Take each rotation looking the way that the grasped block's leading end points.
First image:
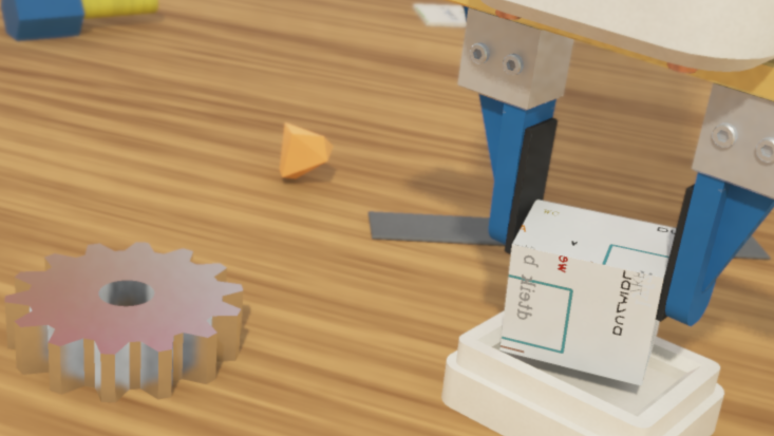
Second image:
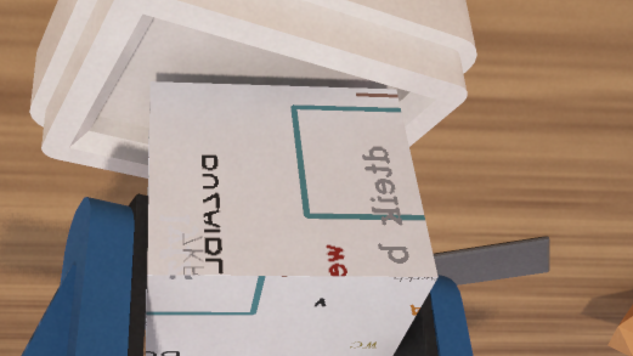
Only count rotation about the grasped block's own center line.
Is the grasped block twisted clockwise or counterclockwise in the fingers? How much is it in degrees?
counterclockwise, 20°

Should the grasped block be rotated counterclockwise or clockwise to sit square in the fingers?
clockwise
